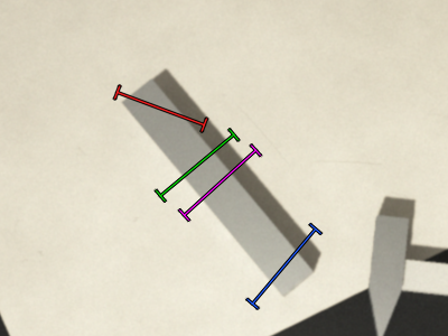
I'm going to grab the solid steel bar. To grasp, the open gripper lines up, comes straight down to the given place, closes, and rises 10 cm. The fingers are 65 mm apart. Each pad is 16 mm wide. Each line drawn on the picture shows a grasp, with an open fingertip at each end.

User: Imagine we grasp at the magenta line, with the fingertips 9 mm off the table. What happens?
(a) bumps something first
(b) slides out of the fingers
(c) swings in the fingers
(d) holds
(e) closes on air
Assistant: d
